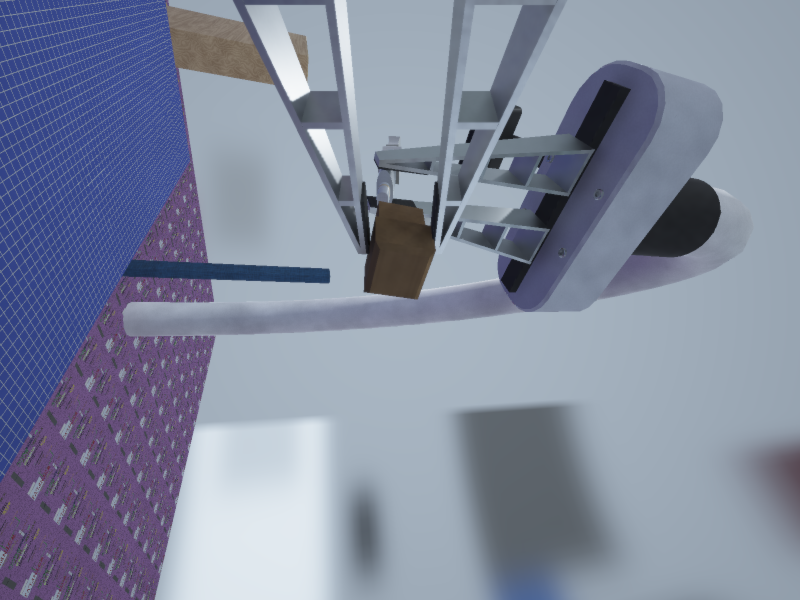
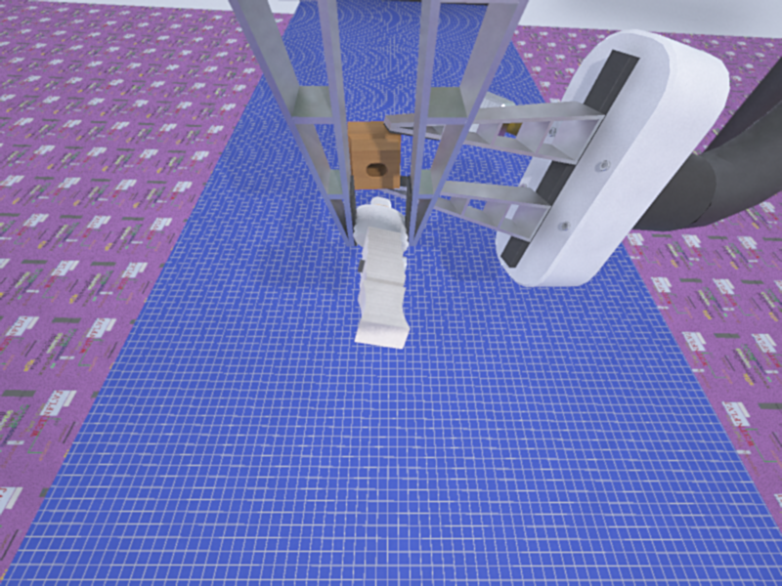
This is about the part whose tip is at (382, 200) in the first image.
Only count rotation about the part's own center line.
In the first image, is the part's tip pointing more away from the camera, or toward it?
toward
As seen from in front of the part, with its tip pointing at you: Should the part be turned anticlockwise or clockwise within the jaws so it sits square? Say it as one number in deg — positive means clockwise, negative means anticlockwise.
13
